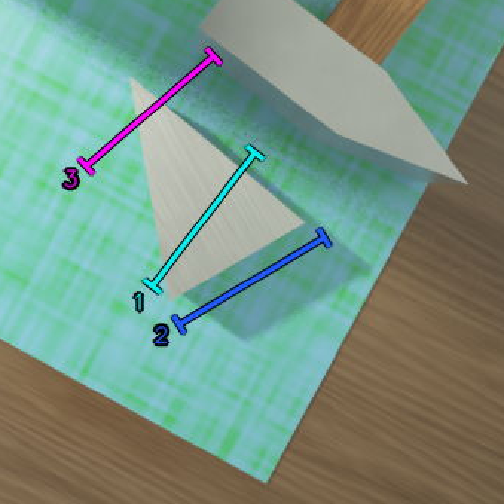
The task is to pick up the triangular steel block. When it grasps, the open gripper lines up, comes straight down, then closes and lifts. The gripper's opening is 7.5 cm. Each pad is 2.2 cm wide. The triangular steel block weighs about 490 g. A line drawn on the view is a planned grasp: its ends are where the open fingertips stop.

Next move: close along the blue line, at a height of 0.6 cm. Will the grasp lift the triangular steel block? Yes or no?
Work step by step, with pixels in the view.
Open fingertips: (179, 324) and (324, 237)
Way in: clear.
Between the pads: nothing. They close 0.3 cm to the side of it.
Answer: No
